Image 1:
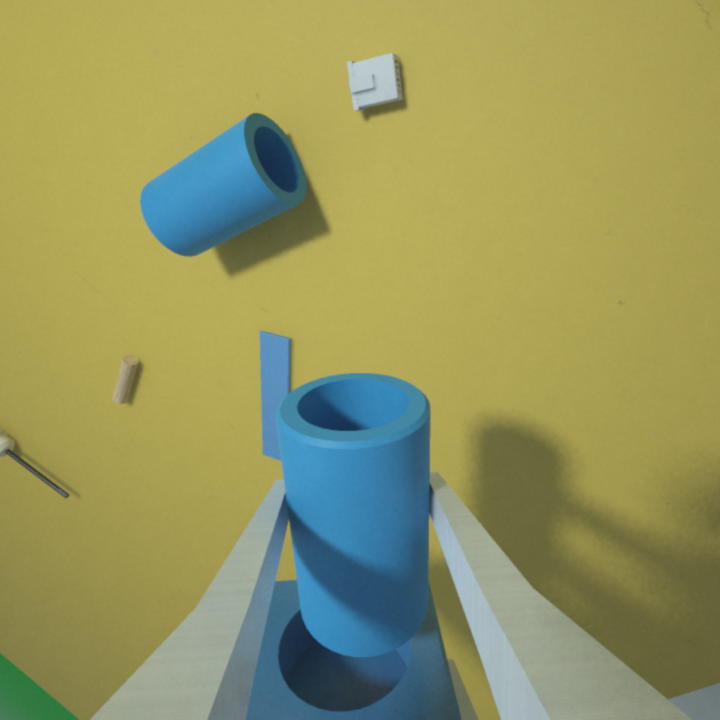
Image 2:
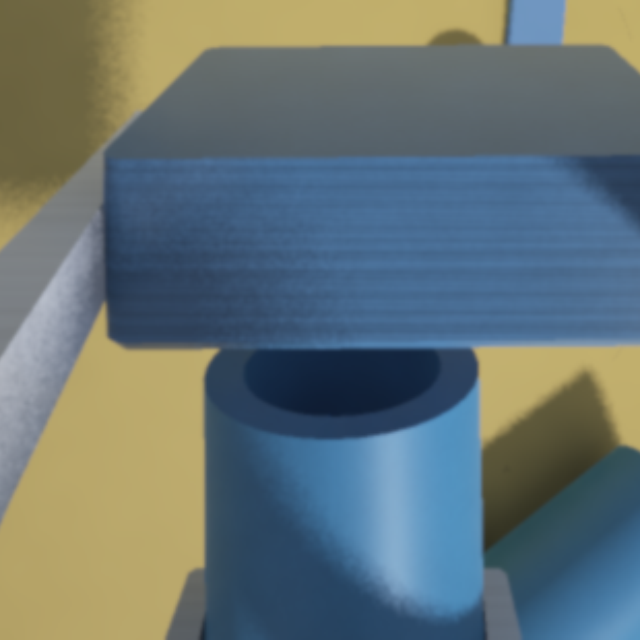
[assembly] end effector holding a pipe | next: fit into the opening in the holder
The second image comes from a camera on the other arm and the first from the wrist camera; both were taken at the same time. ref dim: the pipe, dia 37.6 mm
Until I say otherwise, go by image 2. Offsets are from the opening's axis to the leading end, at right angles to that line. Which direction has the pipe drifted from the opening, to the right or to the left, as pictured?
It has drifted to the left.
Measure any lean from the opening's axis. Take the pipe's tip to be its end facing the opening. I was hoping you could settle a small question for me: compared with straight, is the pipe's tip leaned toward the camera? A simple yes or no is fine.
No
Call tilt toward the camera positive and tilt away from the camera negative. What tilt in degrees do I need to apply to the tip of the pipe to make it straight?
+4°
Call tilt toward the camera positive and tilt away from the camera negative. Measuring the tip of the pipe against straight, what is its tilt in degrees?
-4°
